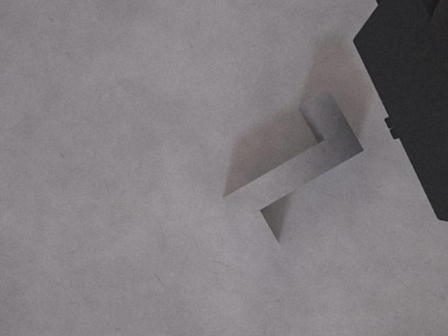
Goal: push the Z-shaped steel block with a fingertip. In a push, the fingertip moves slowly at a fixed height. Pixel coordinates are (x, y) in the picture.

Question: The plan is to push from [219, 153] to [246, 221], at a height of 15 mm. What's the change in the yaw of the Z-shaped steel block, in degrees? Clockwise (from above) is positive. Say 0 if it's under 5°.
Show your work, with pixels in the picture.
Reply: In the picture, it goes mostly down.
The center of mass is at [290, 175].
The push's line passes left of the center of mass.
Pushing down, left of the center of mass, turns it counterclockwise.
Answer: -24
